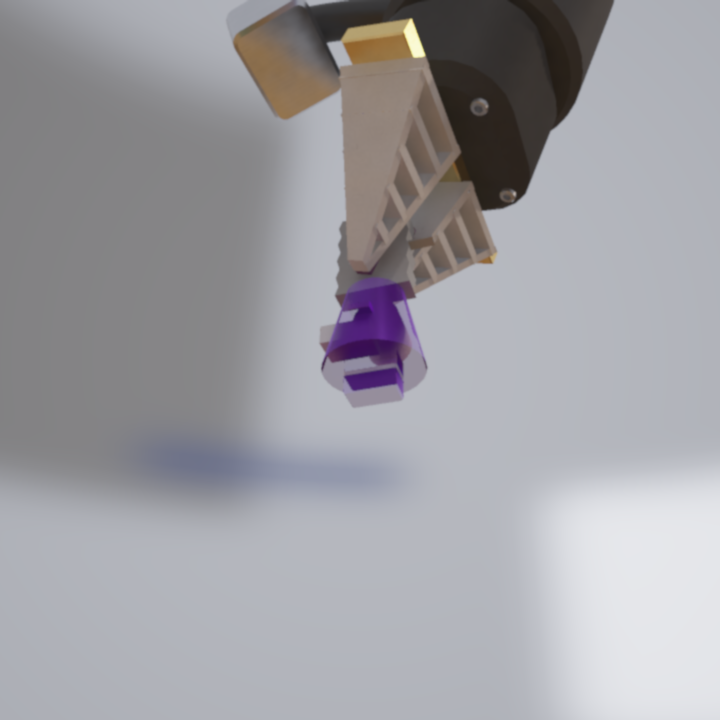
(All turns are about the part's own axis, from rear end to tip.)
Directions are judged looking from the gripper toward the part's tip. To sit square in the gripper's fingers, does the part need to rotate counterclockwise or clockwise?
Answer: Clockwise
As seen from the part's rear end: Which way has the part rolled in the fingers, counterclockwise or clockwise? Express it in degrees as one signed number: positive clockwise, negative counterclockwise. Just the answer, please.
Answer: -5
